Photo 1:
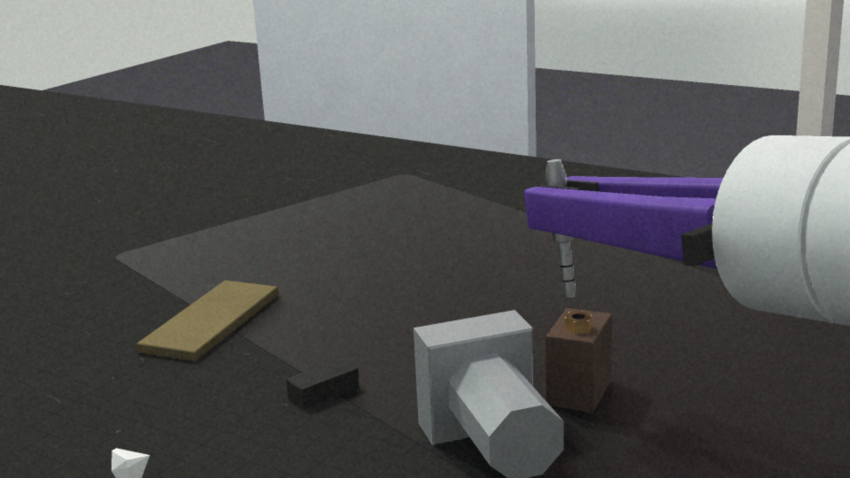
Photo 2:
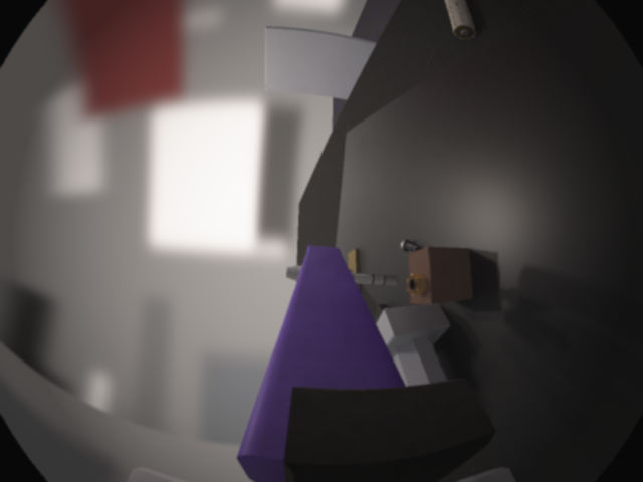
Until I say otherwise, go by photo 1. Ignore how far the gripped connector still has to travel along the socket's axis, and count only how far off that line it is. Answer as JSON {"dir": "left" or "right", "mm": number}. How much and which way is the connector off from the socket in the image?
{"dir": "left", "mm": 4}
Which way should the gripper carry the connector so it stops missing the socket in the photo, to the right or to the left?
It should carry it to the right.
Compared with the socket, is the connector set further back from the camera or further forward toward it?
Further back
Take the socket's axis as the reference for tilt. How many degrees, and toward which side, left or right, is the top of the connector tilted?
7 degrees, left
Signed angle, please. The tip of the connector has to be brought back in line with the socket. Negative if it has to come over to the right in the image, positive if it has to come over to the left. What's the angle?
7°
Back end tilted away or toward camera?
away
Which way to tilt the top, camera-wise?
Toward the camera.
